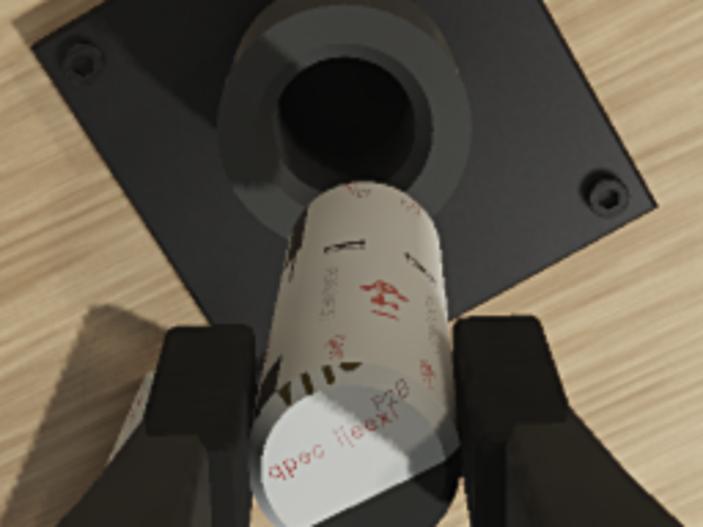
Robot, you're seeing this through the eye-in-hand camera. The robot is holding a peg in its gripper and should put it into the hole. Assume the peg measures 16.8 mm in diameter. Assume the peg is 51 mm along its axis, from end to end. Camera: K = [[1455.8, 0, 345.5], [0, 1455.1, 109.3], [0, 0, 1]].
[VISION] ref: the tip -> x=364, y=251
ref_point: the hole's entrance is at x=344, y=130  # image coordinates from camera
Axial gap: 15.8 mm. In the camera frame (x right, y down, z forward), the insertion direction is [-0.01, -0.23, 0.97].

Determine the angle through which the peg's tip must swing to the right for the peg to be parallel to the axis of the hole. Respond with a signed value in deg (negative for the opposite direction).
-2
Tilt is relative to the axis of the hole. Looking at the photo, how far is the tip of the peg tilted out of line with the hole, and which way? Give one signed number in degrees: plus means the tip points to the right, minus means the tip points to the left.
2°
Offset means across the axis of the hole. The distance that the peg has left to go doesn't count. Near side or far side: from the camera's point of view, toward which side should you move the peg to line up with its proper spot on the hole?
Near side
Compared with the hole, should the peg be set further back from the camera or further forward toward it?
Further forward
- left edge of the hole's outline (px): x=272, y=133
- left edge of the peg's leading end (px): x=301, y=253
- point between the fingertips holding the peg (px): x=354, y=379
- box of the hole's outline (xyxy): [272, 60, 415, 199]
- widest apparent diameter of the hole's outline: 144 px
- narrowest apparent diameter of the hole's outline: 139 px
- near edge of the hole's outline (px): x=341, y=60
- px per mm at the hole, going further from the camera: 8.1
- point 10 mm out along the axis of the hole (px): x=344, y=152
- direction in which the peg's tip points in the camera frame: [0.03, -0.23, 0.97]
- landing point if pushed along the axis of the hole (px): x=362, y=209
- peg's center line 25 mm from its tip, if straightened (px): x=369, y=337
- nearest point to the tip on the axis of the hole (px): x=345, y=166
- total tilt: 2 deg
